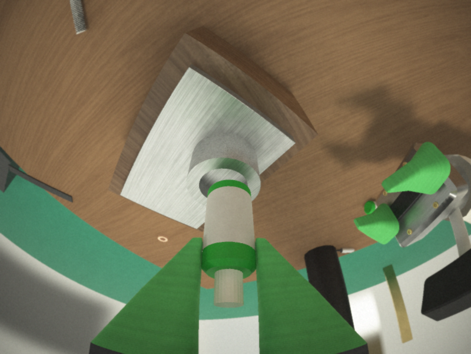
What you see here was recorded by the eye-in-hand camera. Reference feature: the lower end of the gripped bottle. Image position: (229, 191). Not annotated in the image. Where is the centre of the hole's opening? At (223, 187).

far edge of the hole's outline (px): (223, 202)
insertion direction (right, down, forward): [-0.01, -0.69, 0.72]
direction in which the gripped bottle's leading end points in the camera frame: [-0.01, -0.69, 0.72]
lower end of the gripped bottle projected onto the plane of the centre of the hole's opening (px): (229, 182)
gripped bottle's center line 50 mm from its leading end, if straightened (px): (228, 297)
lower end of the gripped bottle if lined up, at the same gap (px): (222, 196)
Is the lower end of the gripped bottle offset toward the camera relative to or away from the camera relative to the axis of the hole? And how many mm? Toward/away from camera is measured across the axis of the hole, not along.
toward, 3.3 mm
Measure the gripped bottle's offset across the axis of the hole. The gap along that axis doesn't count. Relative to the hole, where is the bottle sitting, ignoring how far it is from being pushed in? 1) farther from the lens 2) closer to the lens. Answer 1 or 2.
2
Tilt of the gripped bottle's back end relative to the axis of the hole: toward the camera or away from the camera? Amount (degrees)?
0°
